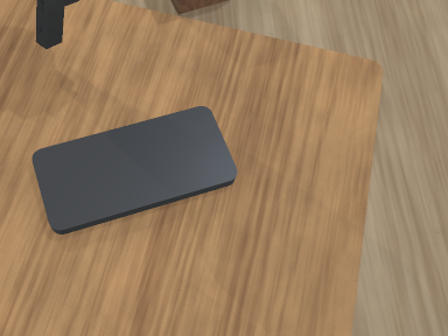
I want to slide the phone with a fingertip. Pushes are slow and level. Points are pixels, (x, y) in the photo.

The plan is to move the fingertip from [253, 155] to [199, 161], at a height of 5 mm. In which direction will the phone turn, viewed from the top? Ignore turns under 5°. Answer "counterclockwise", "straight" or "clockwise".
straight
